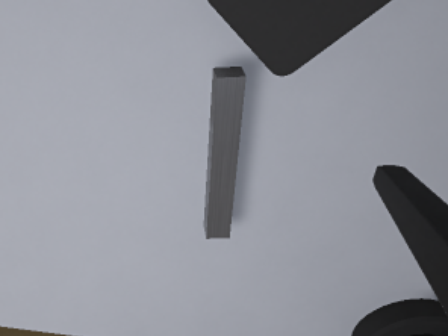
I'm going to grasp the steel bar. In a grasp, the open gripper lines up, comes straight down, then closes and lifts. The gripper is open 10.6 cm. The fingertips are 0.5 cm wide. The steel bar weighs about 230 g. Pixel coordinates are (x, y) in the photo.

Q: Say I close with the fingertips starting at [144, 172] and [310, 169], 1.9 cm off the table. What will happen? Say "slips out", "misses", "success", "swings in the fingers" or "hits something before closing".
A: misses
